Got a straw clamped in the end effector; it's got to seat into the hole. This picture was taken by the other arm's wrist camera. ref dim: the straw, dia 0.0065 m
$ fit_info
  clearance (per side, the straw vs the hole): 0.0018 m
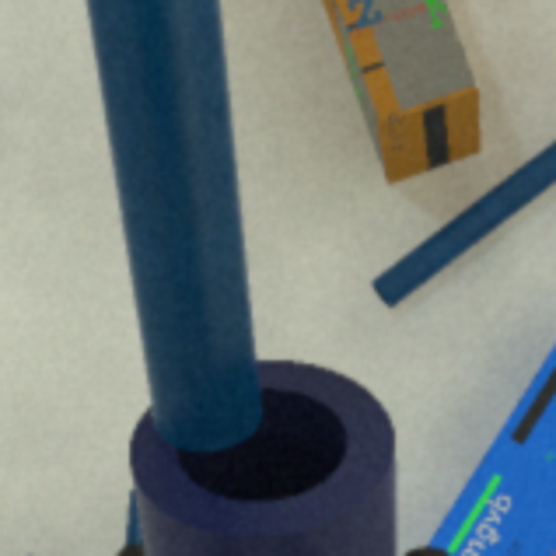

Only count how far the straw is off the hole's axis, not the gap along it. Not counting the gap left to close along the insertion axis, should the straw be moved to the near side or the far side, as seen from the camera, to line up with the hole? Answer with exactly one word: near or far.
near

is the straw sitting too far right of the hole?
no
